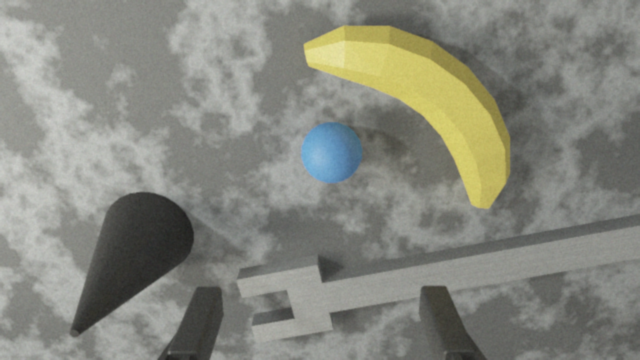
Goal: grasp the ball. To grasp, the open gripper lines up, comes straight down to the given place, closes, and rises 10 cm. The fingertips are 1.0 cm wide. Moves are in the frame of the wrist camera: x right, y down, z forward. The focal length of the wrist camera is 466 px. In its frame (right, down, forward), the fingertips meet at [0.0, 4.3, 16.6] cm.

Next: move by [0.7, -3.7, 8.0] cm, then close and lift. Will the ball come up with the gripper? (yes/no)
no

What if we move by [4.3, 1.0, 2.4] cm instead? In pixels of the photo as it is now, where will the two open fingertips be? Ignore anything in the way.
[340, 310] and [512, 310]

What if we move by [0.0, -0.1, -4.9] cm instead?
[182, 346] and [460, 344]

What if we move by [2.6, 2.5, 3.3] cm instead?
[300, 340] and [464, 339]

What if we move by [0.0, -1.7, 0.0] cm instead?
[222, 253] and [419, 252]

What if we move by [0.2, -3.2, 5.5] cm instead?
[252, 204] and [399, 203]

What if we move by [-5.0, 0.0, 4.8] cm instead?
[135, 274] and [287, 273]

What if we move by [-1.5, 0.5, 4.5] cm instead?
[210, 286] and [364, 285]

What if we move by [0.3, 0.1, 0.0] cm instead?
[231, 305] and [428, 304]
